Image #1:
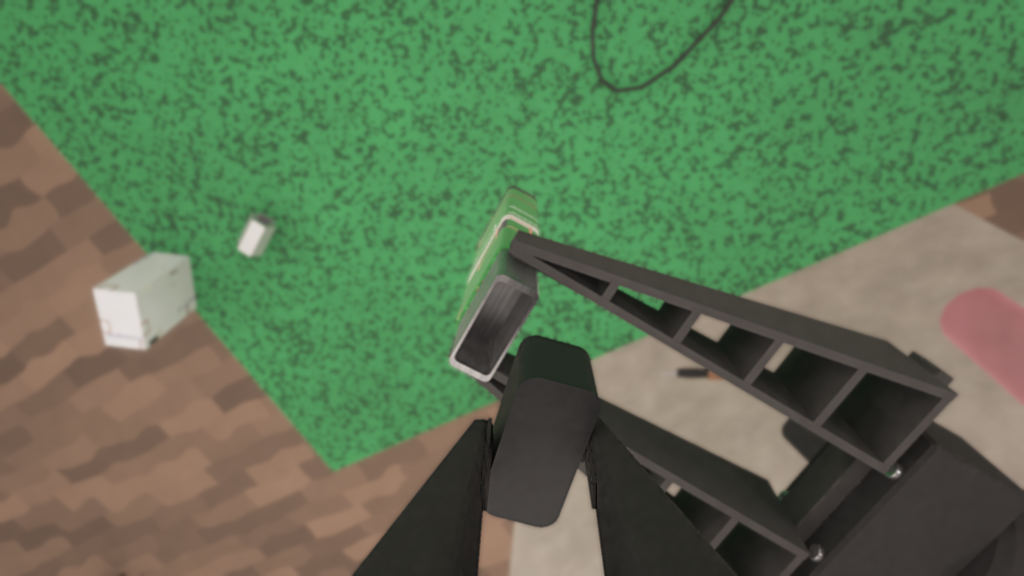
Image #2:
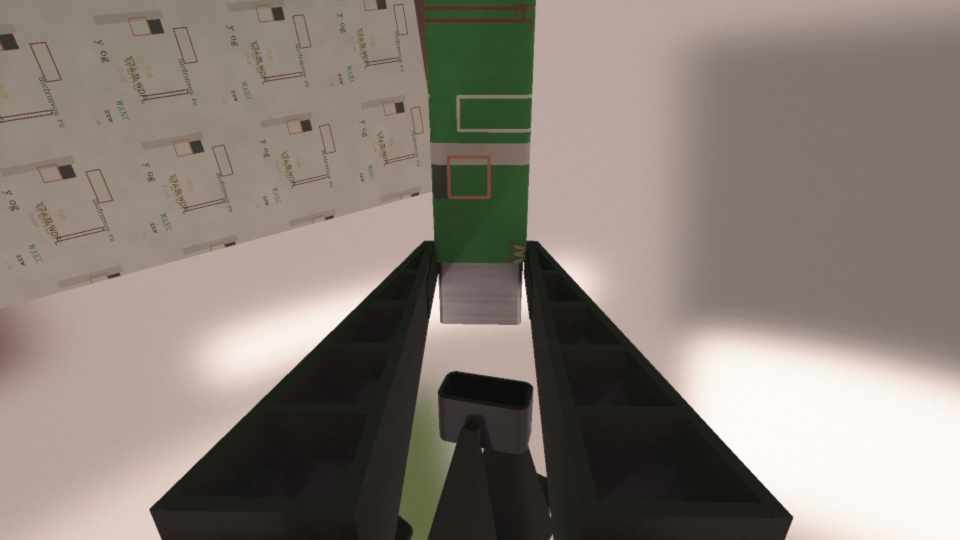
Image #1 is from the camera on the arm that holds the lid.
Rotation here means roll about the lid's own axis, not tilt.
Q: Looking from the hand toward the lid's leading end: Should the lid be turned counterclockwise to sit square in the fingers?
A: Yes

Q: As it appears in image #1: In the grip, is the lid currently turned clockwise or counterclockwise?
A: Clockwise

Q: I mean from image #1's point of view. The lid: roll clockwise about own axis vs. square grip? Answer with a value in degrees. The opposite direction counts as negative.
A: 18.2
